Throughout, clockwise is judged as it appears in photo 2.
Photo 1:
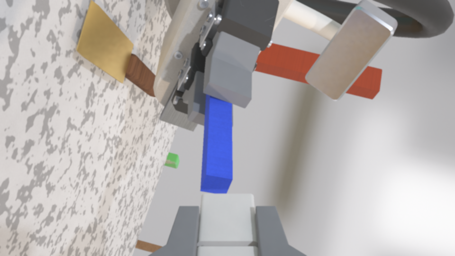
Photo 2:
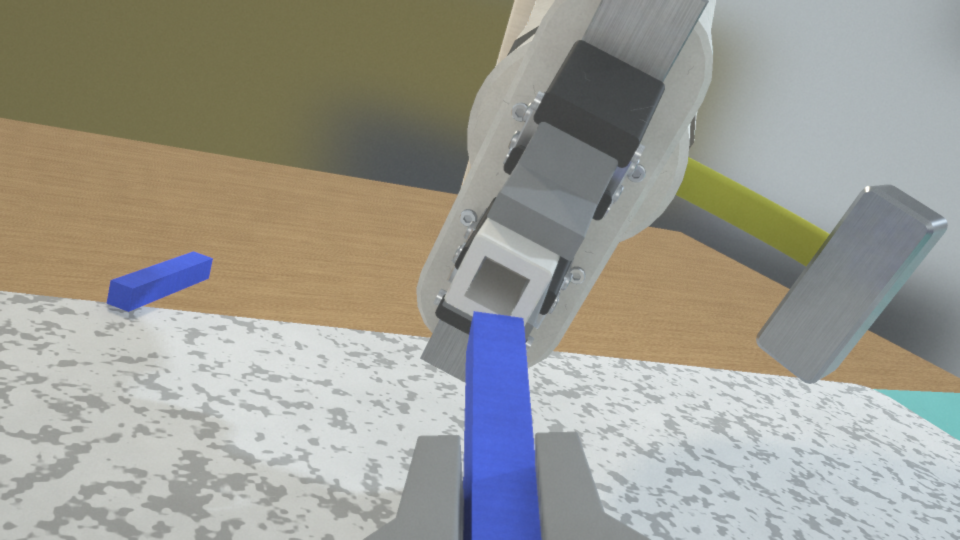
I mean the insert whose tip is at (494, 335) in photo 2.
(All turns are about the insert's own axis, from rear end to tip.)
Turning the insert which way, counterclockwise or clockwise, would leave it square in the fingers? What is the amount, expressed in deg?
Counterclockwise, 11°
